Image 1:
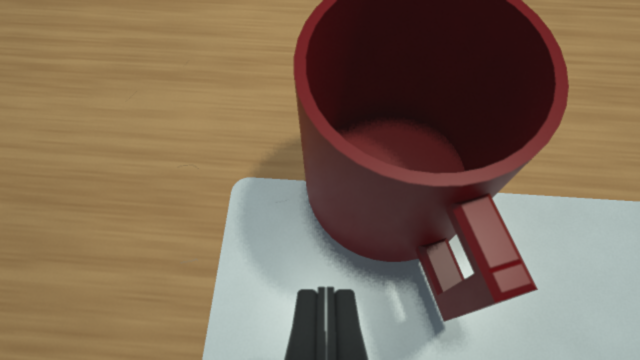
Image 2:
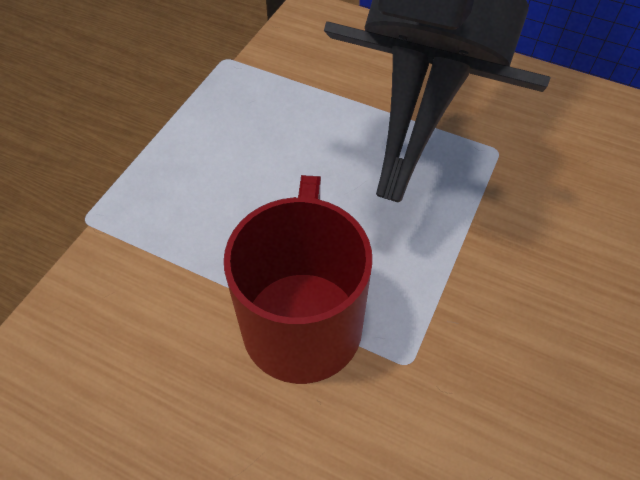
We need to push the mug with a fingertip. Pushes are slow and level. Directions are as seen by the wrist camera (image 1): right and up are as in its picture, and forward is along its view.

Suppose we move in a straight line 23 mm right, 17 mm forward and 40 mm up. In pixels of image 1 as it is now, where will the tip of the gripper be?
(401, 160)

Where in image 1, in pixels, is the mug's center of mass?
(406, 156)

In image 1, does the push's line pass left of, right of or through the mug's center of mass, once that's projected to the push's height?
Through it

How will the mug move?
It slides along with almost no turn.

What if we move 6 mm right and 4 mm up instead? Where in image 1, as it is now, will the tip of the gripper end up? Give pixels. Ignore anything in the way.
(349, 294)

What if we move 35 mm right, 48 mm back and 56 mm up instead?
(571, 27)

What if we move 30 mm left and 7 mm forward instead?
(217, 301)

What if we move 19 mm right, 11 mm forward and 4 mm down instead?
(392, 312)

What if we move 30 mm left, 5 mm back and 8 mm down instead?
(207, 348)

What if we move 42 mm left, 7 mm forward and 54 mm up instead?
(174, 108)

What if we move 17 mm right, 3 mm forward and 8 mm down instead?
(387, 337)
